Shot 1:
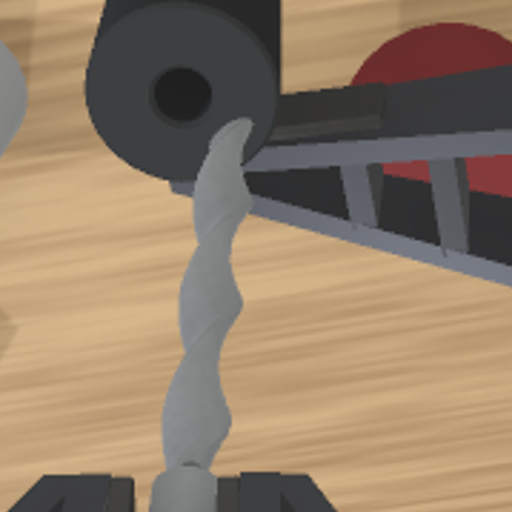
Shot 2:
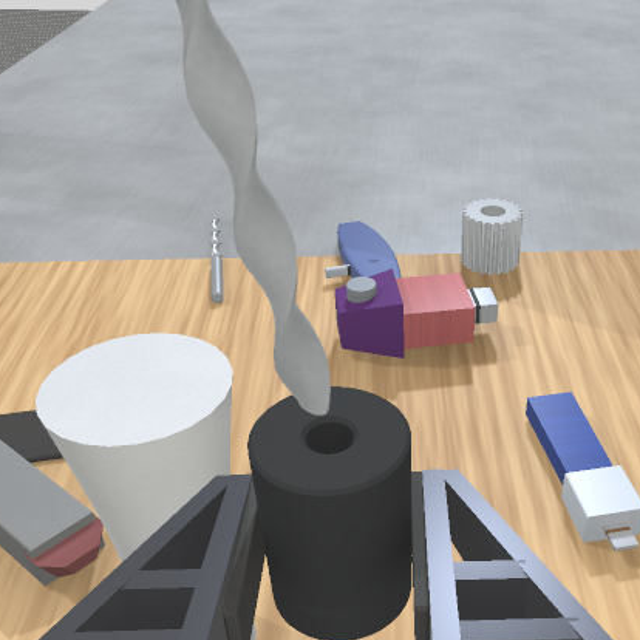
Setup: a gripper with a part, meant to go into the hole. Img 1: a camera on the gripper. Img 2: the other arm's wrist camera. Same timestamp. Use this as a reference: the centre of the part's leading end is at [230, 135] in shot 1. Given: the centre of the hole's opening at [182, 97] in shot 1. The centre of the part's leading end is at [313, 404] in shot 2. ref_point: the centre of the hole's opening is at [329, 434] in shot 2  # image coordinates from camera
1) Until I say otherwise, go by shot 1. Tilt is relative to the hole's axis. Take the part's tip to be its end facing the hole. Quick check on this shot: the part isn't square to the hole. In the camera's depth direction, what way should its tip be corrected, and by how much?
Away from the camera, 11°

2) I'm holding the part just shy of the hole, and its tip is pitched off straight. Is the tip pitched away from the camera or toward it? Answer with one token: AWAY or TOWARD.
TOWARD
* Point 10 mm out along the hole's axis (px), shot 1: [175, 150]
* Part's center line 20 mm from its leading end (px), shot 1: [210, 305]
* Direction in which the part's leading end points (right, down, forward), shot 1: [0.00, -0.70, 0.71]
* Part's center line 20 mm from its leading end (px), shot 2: [249, 192]
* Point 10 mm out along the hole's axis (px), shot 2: [322, 352]
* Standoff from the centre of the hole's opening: 7 mm
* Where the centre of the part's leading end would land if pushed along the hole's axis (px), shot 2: [319, 463]
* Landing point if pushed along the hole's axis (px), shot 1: [233, 97]

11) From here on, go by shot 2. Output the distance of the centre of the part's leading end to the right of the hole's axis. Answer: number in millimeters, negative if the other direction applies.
-1

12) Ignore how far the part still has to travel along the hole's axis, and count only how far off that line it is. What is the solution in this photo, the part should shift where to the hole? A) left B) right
B
